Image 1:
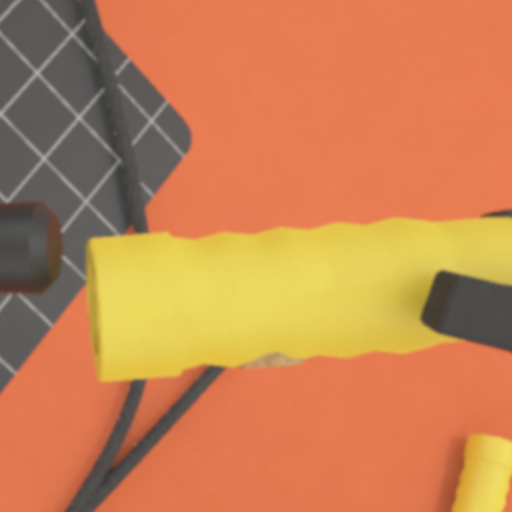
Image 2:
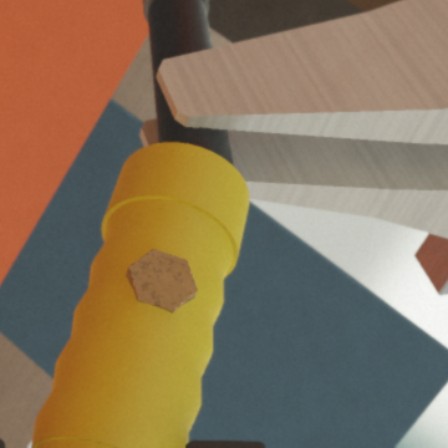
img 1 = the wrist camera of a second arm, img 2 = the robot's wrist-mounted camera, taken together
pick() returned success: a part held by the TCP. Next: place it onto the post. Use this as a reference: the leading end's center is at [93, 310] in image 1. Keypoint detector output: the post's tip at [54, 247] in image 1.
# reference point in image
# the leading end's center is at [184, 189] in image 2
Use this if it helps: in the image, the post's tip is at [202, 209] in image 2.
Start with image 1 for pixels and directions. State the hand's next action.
Tilt the part's back end 5 degrees down in the image and 16 degrees towards the camera, pivoting on its leading end. Move the part 10 mm up in the image and 6 mm towards the camera. Then slide it straight on.
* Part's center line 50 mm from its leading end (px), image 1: [410, 284]
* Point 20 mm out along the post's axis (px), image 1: [188, 245]
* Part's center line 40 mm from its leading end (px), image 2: [125, 393]
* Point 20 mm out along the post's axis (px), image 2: [214, 296]
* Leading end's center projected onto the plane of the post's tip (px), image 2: [182, 169]
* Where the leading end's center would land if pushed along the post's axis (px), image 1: [63, 310]
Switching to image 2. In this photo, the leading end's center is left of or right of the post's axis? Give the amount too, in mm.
Left, 3 mm
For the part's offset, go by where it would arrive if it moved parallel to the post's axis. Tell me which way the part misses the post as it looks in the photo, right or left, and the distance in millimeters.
Left, 3 millimeters
